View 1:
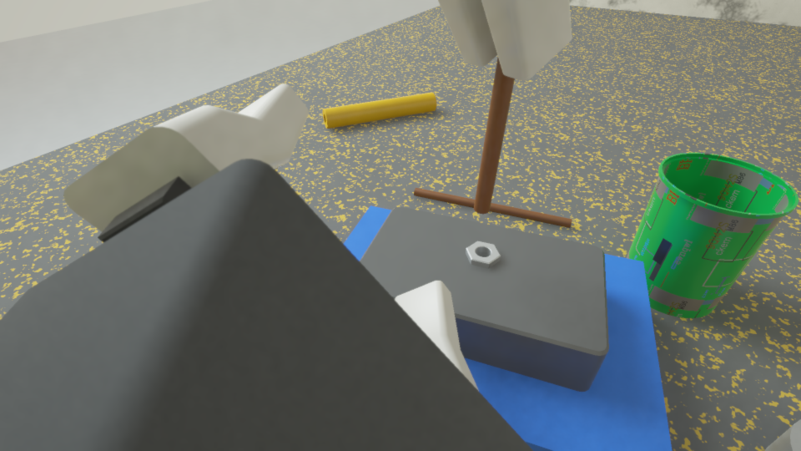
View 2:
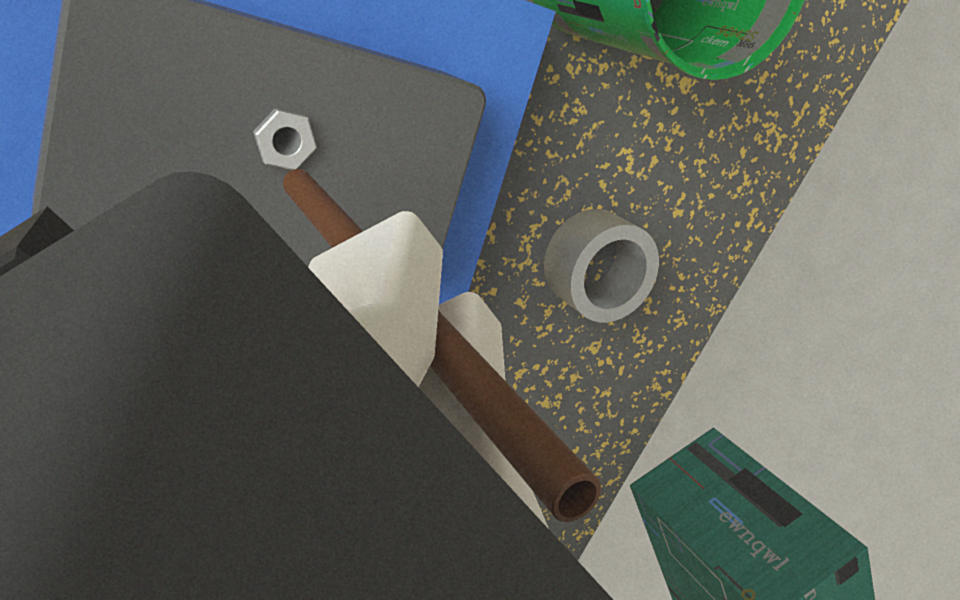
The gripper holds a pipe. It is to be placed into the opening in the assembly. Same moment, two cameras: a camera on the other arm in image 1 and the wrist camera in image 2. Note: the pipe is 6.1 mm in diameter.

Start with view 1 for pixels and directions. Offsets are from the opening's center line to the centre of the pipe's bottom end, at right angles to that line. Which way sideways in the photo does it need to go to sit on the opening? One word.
right
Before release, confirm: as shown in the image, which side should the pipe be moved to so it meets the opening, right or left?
Right
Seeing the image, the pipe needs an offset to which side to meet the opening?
The right
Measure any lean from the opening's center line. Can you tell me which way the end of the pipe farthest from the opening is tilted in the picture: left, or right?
Right
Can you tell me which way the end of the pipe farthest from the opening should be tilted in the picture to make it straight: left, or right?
Left
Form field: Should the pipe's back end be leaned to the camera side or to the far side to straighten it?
The back end should be leaned 2° to the far side.
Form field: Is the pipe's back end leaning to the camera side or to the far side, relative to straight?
The back end leans 2° to the camera side.
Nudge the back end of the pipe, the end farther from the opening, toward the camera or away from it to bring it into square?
Away from it
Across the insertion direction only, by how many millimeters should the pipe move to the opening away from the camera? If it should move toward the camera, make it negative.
+4 mm
